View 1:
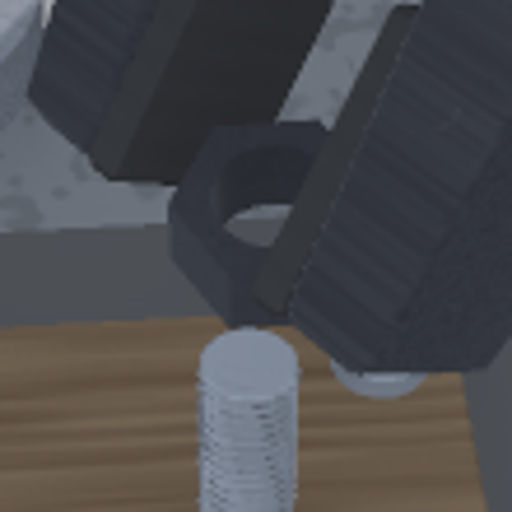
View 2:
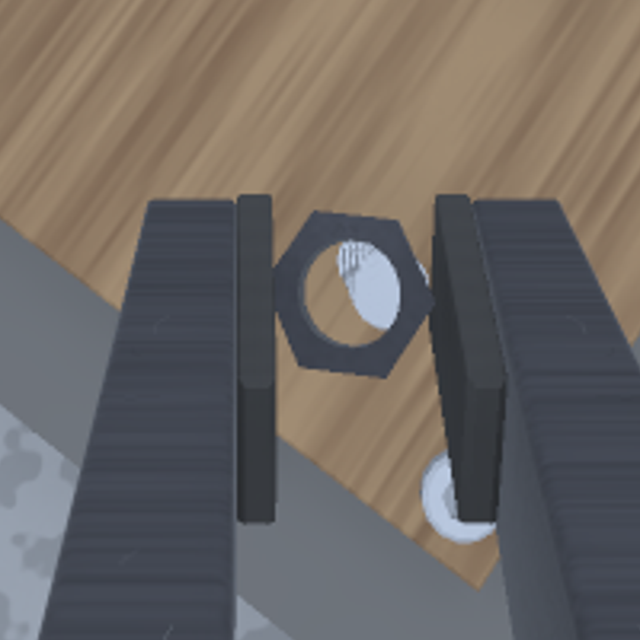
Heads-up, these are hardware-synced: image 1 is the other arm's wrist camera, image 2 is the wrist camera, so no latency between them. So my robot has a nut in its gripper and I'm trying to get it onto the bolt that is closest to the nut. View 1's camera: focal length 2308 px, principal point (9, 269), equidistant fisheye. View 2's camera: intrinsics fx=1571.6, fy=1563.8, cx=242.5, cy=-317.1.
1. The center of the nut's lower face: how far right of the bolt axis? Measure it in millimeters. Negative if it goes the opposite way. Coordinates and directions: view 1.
1
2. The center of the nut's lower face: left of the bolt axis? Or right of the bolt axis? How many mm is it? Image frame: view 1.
Right, 1 mm
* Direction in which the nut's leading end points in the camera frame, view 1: [0.09, 0.58, 0.81]
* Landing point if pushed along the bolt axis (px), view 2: (342, 269)
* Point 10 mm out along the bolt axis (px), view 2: (404, 310)
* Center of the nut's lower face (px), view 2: (353, 292)
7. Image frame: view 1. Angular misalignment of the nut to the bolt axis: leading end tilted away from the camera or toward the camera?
Away
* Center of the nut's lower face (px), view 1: (275, 254)
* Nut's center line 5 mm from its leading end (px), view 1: (275, 196)
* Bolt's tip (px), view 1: (249, 362)
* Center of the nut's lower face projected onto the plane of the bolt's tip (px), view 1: (271, 410)
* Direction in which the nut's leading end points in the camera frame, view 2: [0.12, 0.36, 0.93]
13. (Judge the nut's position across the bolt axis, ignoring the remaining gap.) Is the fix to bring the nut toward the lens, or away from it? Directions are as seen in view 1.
Away from the lens, 4 mm.
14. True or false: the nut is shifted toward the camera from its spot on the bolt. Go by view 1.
True
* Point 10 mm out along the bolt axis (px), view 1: (250, 237)
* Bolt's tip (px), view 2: (391, 290)
